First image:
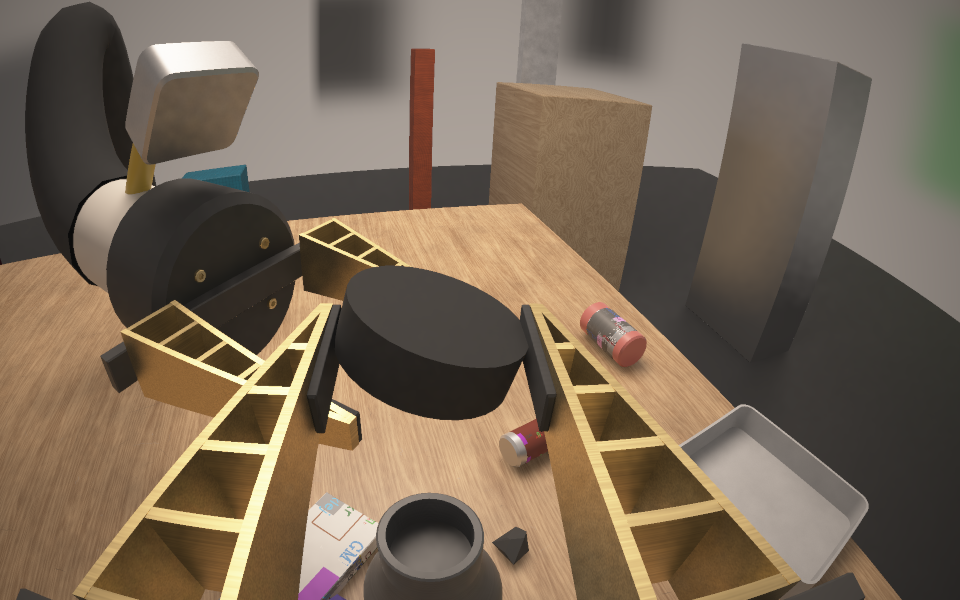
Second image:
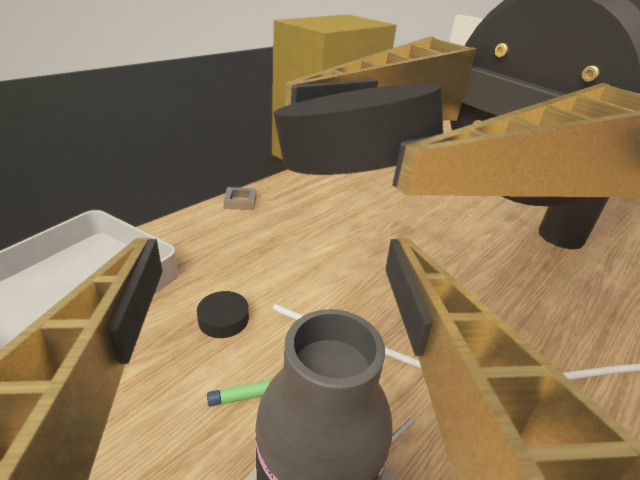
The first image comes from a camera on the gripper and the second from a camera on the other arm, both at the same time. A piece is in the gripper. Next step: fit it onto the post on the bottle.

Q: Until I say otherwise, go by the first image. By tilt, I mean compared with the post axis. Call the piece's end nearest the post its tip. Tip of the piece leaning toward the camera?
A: Yes
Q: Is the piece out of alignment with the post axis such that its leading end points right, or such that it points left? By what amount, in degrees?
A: 17° left
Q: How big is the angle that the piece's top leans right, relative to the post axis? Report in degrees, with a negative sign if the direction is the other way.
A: 17
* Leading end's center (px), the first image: [422, 359]
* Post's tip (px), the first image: [429, 533]
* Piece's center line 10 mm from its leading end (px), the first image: [435, 324]
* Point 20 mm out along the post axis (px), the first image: [428, 502]
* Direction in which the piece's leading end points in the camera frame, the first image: [-0.34, 0.86, 0.39]
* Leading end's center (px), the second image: [361, 151]
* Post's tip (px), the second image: [335, 343]
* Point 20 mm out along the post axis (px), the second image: [340, 304]
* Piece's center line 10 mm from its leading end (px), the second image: [357, 114]
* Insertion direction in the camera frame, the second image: [-0.08, 0.82, 0.56]
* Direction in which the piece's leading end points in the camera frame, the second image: [0.16, 0.91, 0.39]
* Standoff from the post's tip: 78.2 mm
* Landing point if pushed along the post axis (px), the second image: [334, 344]
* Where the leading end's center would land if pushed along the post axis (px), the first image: [428, 532]
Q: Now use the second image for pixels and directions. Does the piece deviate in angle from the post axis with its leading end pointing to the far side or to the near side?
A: Near side
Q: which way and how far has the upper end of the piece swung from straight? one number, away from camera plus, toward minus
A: +10°
